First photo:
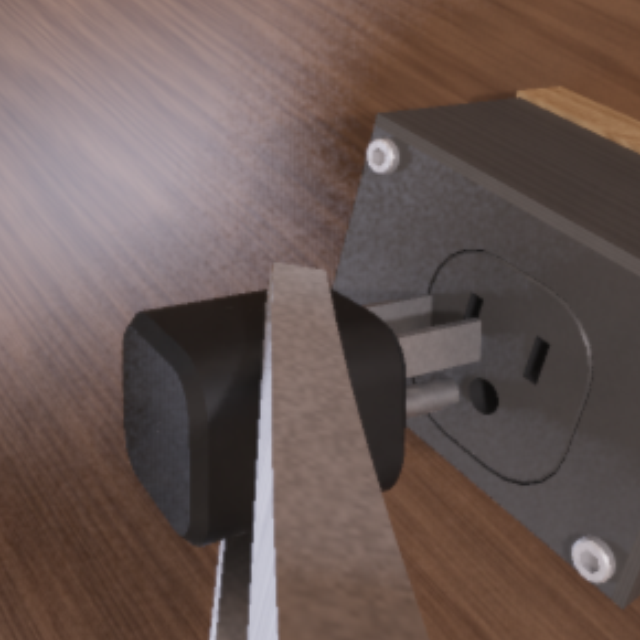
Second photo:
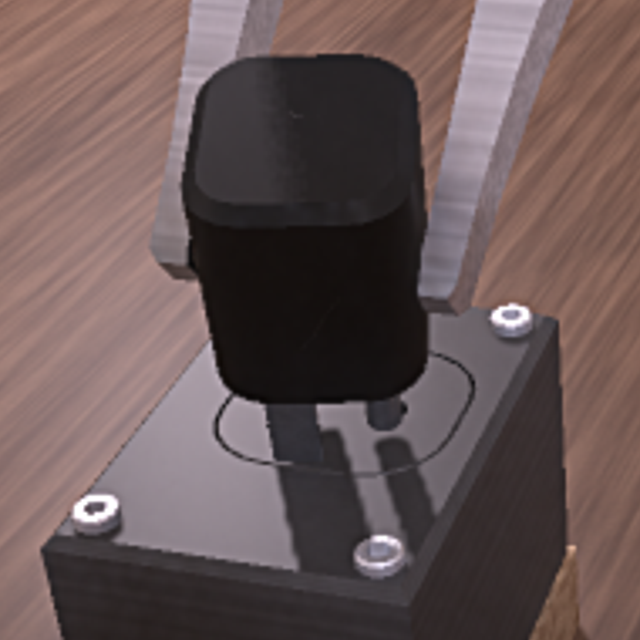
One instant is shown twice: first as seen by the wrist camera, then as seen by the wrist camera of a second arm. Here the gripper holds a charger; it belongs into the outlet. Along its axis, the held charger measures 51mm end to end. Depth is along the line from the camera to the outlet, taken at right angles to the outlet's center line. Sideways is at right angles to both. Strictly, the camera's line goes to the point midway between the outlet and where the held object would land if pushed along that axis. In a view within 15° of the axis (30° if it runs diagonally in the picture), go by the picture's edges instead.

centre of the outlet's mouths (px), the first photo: [493, 365]
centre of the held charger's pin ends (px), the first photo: [453, 355]
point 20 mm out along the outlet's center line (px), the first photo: [409, 400]
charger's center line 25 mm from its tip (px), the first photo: [317, 387]
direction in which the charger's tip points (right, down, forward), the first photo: [0.88, -0.06, 0.46]
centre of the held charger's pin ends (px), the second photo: [341, 421]
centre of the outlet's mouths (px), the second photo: [345, 404]
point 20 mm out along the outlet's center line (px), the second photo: [330, 278]
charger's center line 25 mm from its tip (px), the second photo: [322, 287]
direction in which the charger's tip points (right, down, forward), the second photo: [0.01, 0.67, 0.75]
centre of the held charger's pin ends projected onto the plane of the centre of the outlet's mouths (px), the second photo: [342, 432]
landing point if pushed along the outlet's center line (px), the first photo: [459, 353]
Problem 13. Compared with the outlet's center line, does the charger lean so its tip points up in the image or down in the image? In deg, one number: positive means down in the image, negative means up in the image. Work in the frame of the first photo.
7
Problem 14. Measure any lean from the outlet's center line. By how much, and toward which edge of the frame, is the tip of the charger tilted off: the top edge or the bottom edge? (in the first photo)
7° toward the bottom edge
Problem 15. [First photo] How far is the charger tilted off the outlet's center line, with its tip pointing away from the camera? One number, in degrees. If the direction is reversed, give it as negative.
-13
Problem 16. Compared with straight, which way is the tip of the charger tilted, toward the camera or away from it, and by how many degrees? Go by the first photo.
Toward the camera, 13°
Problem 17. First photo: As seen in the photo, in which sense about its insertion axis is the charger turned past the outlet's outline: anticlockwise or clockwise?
anticlockwise
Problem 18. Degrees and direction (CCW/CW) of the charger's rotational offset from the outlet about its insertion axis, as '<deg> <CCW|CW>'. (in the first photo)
16 CCW
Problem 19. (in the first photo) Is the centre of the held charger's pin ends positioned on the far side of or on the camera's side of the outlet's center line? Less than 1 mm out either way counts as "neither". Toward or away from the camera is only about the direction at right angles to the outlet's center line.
far side
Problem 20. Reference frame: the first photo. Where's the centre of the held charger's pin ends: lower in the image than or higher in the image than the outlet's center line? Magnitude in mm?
3.6 mm higher
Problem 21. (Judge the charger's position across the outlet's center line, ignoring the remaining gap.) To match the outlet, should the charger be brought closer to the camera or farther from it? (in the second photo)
Farther
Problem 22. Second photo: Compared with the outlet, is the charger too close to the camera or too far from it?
Too close
